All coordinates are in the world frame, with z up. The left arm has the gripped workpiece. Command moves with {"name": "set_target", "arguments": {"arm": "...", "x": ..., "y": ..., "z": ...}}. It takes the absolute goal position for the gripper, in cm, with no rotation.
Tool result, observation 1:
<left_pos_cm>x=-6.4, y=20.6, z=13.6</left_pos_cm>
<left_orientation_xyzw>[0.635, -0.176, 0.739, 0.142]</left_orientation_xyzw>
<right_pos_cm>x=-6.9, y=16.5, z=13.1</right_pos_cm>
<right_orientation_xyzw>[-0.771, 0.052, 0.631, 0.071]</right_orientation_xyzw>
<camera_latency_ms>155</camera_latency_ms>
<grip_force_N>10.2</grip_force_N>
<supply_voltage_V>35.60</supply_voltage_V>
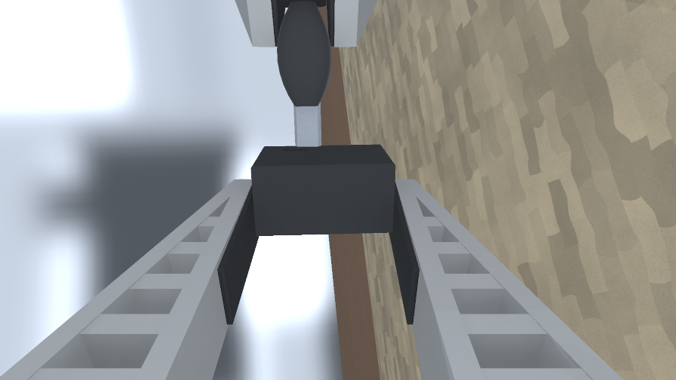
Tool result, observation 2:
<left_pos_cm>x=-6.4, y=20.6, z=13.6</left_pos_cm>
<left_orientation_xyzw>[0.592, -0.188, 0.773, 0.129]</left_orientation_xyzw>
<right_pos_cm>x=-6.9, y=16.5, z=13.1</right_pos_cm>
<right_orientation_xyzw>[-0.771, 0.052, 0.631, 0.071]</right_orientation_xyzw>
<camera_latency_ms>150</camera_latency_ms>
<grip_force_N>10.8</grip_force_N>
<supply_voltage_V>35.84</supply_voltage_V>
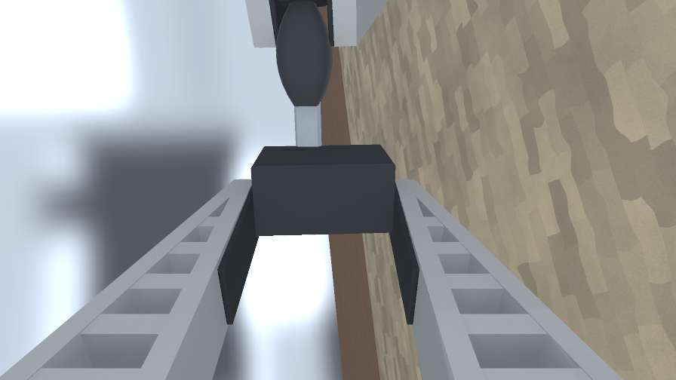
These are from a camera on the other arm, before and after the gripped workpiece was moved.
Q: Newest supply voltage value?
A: 35.84 V
